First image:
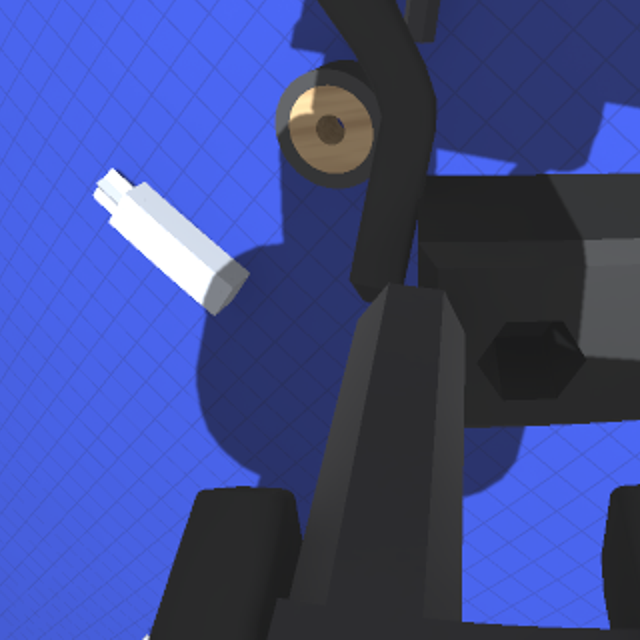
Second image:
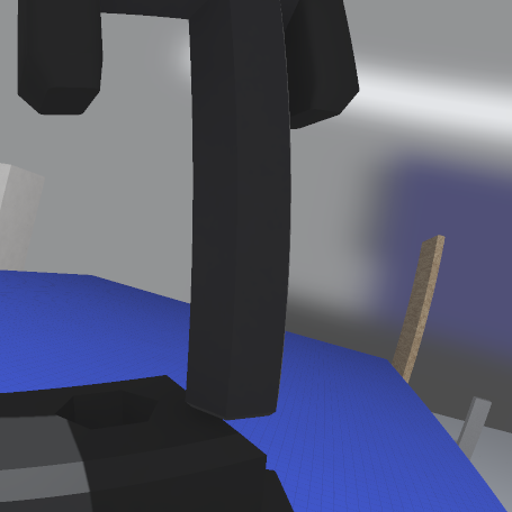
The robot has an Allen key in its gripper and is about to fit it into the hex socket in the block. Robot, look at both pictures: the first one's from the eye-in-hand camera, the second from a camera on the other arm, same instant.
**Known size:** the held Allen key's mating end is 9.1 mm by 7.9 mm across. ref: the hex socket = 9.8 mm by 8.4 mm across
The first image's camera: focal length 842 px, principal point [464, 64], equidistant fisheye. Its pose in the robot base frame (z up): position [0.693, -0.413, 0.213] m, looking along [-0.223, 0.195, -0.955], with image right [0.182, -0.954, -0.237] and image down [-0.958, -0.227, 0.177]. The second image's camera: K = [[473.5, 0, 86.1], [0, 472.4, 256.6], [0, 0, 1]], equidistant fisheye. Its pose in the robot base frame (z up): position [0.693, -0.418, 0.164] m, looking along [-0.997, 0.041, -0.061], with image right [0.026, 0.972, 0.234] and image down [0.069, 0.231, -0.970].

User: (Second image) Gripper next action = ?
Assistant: Tilt the Allen key's tail end 3 degrees left, pivoting on its leading end. Turn it 7 degrees counterclockwise, as seen from its tail end. Shift the Allen key 0.011 m left. Then guide it straight in.
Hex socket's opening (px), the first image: [532, 361]
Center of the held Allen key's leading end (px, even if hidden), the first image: [411, 324]
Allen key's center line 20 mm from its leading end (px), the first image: [392, 473]
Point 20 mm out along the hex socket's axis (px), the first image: [564, 520]
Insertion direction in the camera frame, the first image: [-0.04, -0.24, 0.97]
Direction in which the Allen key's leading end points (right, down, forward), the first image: [0.01, -0.20, 0.98]
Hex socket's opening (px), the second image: [107, 407]
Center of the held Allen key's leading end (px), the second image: [233, 403]
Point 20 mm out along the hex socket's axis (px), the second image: [97, 184]
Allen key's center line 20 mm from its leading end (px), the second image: [244, 173]
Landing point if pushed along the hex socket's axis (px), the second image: [233, 406]
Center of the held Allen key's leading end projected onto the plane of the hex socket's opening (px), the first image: [411, 322]
